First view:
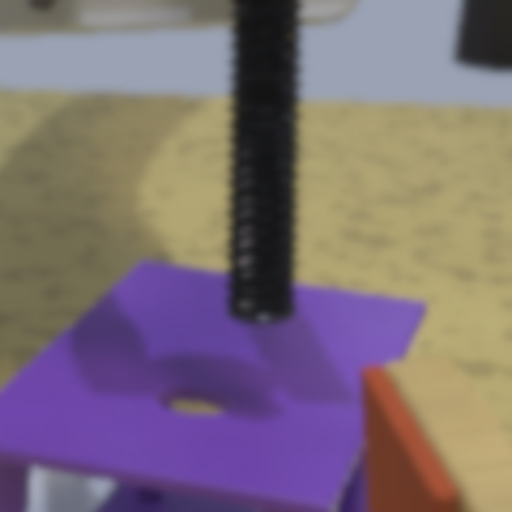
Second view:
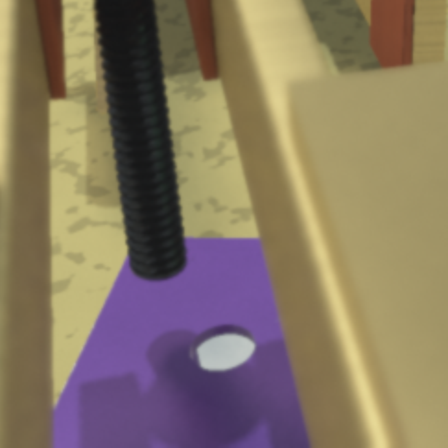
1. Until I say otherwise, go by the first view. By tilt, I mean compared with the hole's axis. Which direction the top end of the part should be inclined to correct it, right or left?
It should be inclined to the right.

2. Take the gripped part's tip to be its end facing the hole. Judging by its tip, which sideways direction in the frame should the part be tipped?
Left

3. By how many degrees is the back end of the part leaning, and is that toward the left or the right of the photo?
5°, toward the left.

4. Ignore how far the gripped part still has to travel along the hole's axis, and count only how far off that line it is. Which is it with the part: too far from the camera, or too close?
Too close to the camera, 3 mm.

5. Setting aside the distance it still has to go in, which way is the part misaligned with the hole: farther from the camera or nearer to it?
Nearer

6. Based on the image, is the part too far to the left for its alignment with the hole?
No

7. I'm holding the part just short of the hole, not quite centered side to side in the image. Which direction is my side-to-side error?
Rightward.
